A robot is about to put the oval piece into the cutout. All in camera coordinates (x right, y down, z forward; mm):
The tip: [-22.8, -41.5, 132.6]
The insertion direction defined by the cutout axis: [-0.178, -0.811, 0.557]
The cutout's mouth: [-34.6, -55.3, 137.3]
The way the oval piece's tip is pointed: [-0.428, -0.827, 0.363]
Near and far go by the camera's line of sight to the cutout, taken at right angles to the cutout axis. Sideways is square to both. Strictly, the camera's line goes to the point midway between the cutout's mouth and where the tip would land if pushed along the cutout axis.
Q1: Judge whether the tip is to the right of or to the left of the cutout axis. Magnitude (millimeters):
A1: right, 9.3 mm
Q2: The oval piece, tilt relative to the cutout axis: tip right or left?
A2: left
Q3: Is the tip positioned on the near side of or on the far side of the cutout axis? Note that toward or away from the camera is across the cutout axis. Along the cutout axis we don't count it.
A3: far side
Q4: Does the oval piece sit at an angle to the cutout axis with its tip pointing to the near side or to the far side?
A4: near side
